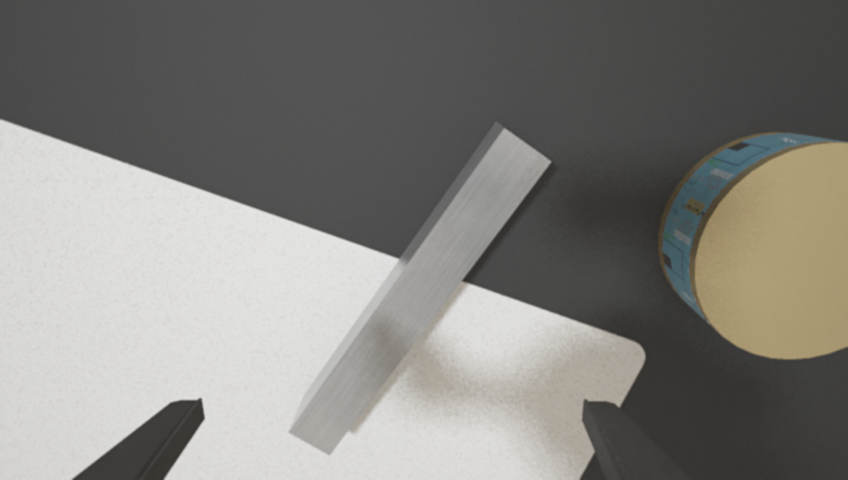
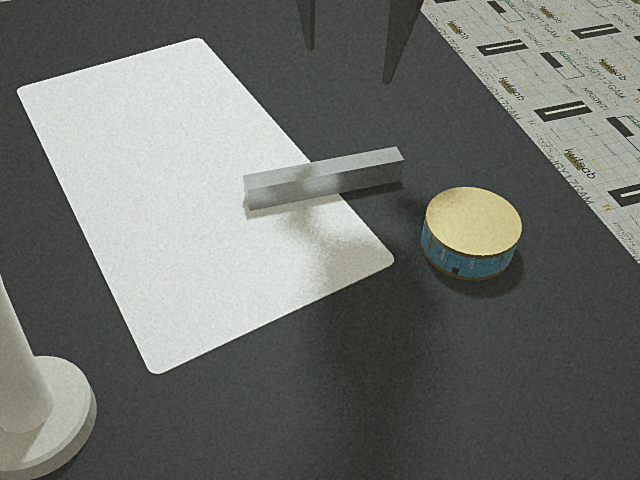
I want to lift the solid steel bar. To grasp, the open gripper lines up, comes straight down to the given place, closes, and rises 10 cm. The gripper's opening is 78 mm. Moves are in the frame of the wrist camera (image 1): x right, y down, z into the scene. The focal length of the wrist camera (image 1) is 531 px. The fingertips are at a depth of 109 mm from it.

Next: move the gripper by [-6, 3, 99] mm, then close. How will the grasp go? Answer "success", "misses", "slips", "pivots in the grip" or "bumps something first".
misses
